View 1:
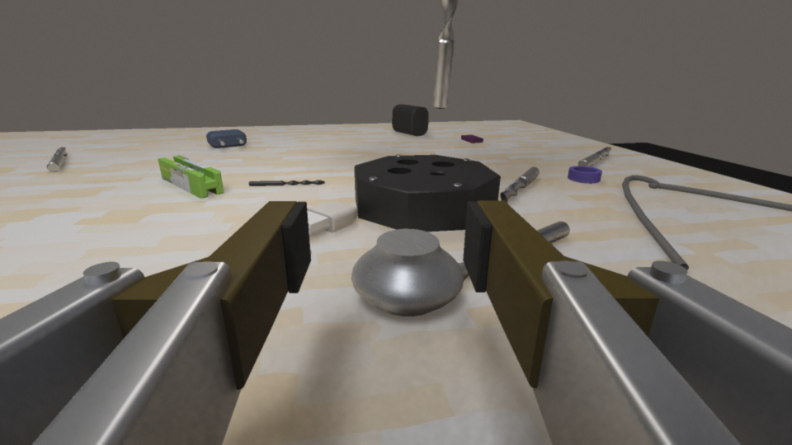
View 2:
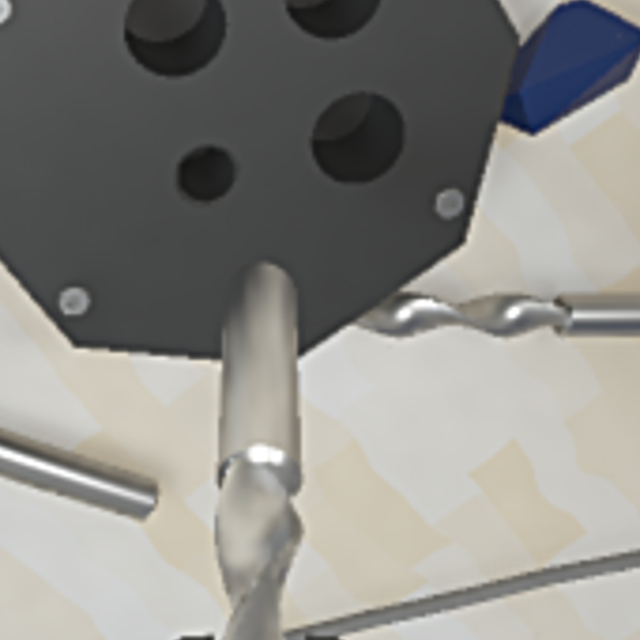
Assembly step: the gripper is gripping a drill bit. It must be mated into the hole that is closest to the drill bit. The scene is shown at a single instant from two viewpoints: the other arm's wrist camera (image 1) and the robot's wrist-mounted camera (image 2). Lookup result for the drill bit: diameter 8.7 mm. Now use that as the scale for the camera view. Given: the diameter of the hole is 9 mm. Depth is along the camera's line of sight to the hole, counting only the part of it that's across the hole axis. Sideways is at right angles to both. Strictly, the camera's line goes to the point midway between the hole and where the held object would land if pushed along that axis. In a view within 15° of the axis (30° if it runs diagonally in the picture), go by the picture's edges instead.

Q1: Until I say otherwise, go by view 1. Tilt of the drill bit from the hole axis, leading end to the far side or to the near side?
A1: Far side

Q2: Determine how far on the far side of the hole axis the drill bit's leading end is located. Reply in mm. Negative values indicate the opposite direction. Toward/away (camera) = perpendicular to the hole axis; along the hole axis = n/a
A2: +0.5

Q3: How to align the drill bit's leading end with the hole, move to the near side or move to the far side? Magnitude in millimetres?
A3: 0.5 mm to the near side

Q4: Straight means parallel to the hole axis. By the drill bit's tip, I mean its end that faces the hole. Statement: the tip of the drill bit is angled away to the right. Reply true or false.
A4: false

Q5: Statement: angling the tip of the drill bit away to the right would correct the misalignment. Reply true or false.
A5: true
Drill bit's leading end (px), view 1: x=440, y=106
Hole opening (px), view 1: x=437, y=173
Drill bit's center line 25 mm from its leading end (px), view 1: x=444, y=61
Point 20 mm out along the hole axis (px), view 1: x=439, y=140
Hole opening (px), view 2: x=207, y=176
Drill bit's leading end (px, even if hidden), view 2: x=259, y=288
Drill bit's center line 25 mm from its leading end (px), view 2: x=259, y=417
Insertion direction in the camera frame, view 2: [-0.19, -0.34, 0.92]
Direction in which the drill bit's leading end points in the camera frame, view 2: [0.00, -0.45, 0.89]
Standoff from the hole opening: 39.4 mm
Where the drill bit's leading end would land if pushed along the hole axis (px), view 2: x=210, y=172
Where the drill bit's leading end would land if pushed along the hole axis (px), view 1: x=436, y=173

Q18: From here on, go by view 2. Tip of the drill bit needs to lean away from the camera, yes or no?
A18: Yes
